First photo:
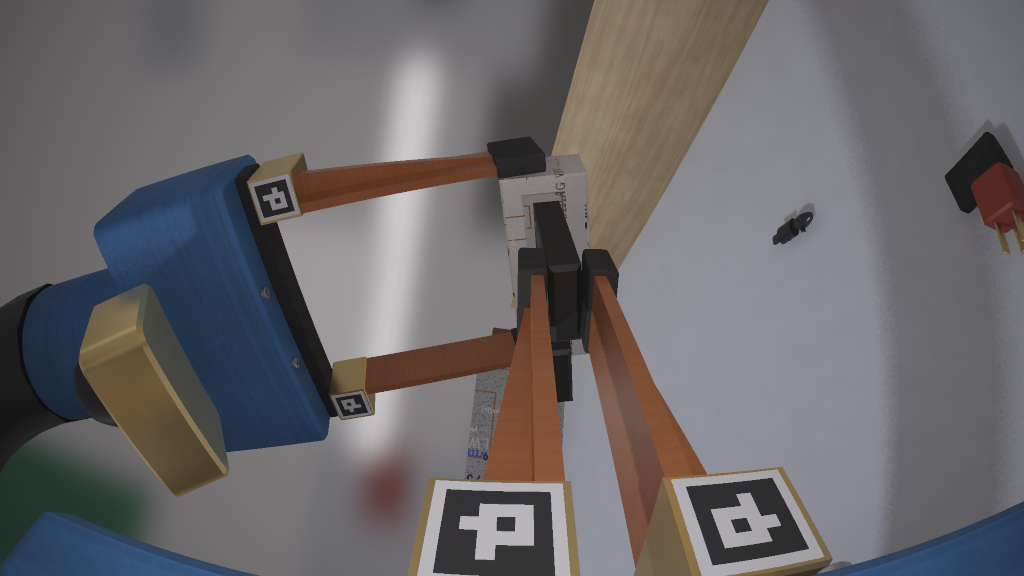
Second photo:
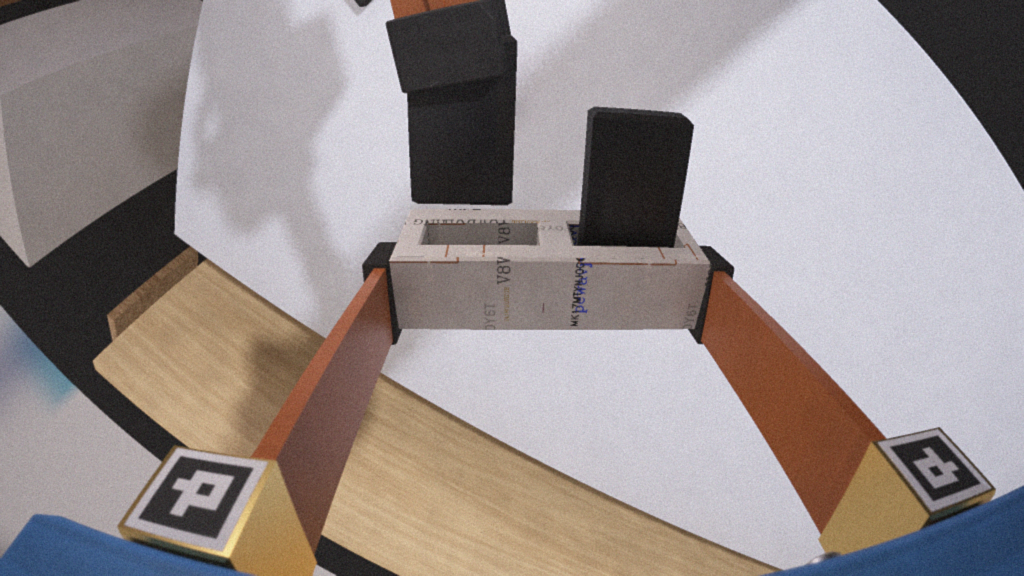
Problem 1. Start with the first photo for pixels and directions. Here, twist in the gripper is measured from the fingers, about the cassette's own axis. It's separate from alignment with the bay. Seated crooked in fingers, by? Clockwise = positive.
-5°
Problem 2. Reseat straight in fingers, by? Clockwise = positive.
+5°
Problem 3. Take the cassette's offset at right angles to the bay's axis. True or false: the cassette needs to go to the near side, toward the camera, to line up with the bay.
False
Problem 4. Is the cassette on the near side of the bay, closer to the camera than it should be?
Yes
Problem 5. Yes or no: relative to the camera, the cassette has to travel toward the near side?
No
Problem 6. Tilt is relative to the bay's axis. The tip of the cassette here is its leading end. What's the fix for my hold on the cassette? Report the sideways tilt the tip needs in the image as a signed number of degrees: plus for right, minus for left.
2°
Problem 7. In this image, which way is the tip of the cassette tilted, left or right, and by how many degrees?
Left, 2 degrees
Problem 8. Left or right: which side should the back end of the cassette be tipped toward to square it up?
Left
